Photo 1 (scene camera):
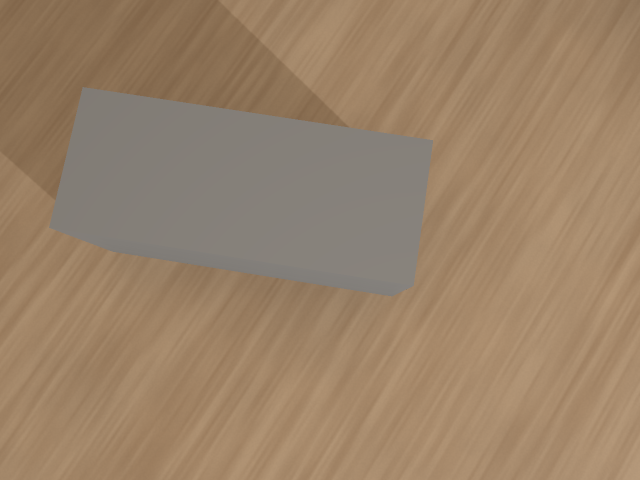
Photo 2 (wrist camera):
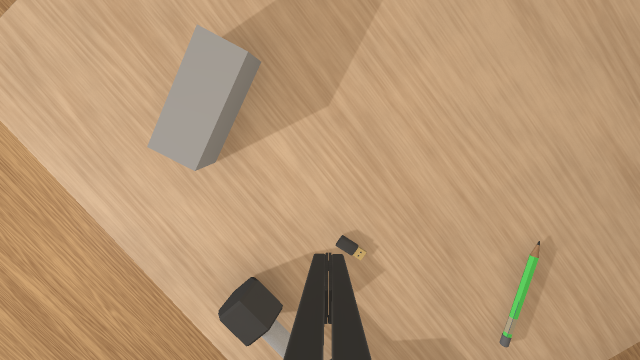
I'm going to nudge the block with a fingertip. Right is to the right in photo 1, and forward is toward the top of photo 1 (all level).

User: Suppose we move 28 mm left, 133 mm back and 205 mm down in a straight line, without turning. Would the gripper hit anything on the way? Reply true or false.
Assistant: true
